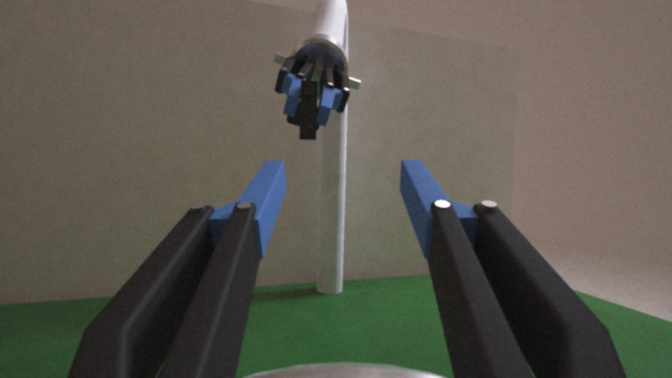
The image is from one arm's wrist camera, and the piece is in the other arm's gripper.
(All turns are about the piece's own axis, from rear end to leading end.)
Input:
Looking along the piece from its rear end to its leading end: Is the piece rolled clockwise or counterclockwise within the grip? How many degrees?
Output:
clockwise, 14°
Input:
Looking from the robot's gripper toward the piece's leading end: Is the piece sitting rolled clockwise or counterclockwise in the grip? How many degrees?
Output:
clockwise, 14°
